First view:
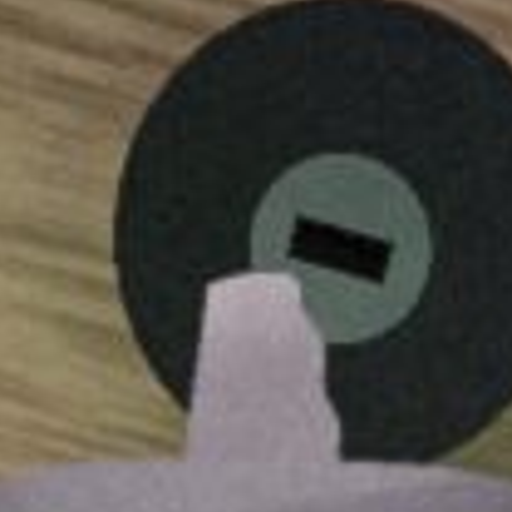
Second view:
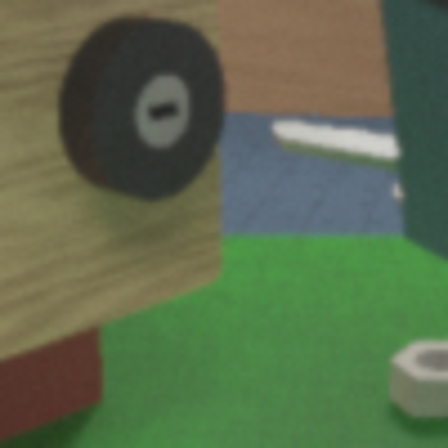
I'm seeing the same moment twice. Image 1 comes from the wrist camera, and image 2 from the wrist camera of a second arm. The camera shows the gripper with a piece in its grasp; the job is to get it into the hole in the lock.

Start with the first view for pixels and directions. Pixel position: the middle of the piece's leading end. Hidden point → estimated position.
(269, 294)

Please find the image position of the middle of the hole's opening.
(340, 250)

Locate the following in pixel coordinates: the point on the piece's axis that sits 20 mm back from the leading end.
(268, 401)

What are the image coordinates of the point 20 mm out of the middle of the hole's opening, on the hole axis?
(303, 293)

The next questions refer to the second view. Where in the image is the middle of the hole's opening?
(163, 111)

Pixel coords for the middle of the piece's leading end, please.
(276, 131)

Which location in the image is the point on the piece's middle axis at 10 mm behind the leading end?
(332, 141)

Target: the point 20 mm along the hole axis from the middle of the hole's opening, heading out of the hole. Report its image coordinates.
(250, 127)

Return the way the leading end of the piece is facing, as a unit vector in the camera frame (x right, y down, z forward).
[-0.76, -0.09, 0.65]

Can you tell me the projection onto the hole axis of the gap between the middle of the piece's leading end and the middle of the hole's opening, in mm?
26.6

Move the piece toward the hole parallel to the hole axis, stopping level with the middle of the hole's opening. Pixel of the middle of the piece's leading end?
(158, 108)

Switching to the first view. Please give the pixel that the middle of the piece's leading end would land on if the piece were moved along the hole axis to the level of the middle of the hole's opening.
(325, 236)

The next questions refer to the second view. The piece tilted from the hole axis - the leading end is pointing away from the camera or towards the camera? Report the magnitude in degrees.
9 degrees towards

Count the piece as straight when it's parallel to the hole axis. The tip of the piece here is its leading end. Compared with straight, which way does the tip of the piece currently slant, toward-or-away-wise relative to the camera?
Toward the camera

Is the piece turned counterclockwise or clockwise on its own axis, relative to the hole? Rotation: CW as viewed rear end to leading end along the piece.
Counterclockwise

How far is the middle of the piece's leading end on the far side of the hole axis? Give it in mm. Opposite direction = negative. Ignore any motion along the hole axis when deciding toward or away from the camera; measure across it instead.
-1.3

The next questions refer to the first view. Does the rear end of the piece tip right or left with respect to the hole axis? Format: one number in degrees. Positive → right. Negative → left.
8

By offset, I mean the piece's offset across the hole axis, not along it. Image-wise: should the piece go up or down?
Down

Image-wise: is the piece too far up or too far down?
Too far up
